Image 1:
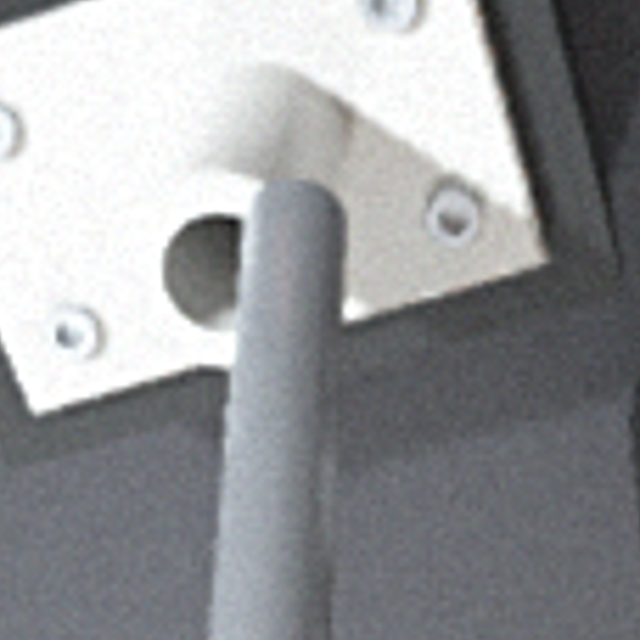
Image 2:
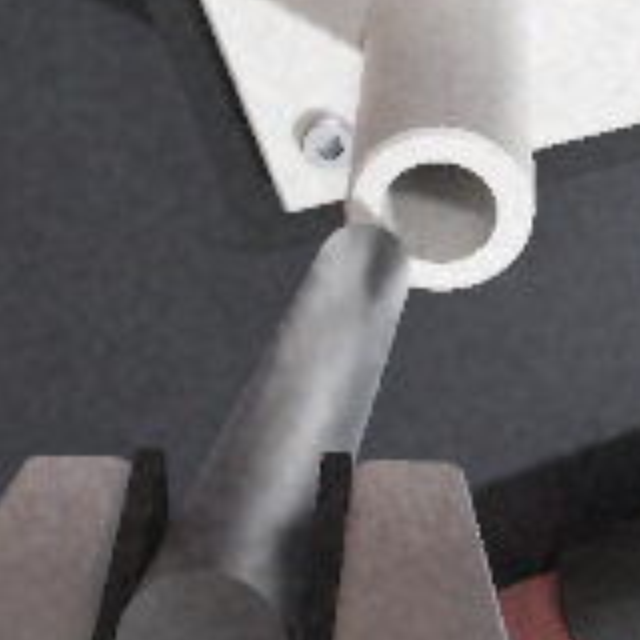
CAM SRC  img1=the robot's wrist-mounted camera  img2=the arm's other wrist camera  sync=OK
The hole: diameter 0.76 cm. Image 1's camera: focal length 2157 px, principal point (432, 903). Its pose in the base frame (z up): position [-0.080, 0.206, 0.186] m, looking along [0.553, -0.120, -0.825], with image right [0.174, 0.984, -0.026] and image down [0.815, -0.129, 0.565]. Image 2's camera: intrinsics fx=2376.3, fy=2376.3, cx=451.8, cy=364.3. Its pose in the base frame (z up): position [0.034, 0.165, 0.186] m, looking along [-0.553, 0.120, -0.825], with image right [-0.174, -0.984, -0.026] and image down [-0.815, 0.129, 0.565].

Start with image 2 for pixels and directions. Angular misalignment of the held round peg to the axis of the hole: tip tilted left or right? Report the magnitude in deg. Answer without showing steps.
3° right
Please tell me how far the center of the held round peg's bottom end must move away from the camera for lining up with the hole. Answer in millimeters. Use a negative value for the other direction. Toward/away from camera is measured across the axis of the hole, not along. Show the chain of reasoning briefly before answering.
Image 2: tip at (363, 270), hole at (438, 213)
Image 1: tip at (296, 222), hole at (221, 273)
Let g be the gap along the axis, d the offset away from image 2's camera, and s the offset to the right in image 2
s ≈ -4.4 mm
In image 2 it looks 3.9 mm out along the axis: 0.51 g + 0.86 d + 0.02 s = 3.9
In image 1 it looks -4.3 mm out along the axis: 0.33 g - 0.91 d + 0.26 s = -4.3
Solving: g = 1.2 mm, d = 3.9 mm
Answer: -3.9
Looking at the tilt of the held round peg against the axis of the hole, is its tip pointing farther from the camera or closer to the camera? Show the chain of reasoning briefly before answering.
If it were straight, the held round peg would be seen about 32° from end-on
It's seen about 12° from end-on
Its rear end leans 32 - 12 = 20° closer to the camera, so its tip points farther from the camera
Answer: farther
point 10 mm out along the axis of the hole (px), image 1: (203, 330)
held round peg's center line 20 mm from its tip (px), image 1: (281, 461)
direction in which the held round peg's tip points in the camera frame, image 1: [0.00, -0.83, 0.56]
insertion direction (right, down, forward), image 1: [0.03, -0.56, 0.82]
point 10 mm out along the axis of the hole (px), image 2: (433, 298)
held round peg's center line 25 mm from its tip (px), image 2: (326, 358)
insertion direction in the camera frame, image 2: [0.03, -0.56, 0.82]
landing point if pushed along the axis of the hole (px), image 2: (364, 260)
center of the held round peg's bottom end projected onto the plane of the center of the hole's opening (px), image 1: (297, 215)
